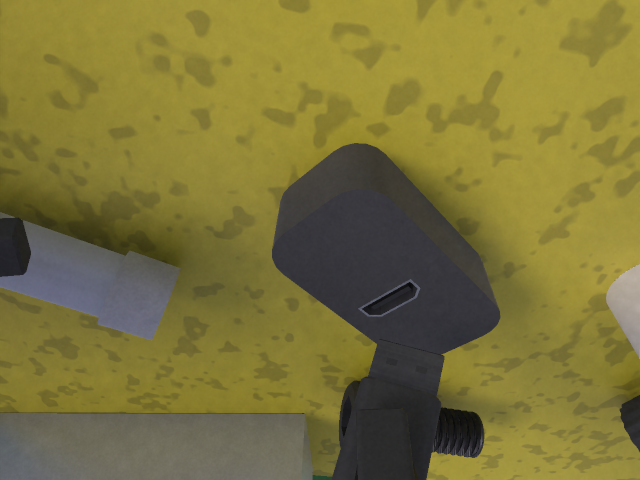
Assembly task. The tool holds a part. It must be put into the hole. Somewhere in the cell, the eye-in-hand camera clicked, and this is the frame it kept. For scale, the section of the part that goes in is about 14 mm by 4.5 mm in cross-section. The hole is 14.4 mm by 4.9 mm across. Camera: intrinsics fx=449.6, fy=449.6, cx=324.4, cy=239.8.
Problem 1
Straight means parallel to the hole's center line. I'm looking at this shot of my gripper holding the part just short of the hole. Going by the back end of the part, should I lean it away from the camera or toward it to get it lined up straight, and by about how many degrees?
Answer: Toward the camera, 14.6°

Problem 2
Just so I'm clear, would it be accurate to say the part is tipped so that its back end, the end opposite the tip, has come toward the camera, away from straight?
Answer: No

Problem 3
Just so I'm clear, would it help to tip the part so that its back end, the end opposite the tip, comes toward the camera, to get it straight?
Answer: Yes

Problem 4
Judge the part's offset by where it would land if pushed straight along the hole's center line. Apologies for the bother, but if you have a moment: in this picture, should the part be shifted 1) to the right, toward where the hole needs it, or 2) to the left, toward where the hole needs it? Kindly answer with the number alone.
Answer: 2

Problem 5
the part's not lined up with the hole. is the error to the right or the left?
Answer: to the right

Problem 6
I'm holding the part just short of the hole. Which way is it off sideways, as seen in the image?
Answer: Right.

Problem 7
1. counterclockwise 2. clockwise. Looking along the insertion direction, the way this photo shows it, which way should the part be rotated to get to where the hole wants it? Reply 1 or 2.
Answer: 1

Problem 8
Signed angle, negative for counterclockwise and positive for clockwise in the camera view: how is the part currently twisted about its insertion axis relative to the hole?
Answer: 35.7°

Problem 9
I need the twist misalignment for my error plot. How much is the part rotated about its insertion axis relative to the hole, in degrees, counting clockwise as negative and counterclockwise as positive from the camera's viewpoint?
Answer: -35.7°

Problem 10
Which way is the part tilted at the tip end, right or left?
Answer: Right

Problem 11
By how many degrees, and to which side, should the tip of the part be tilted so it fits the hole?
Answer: 20.7° to the left
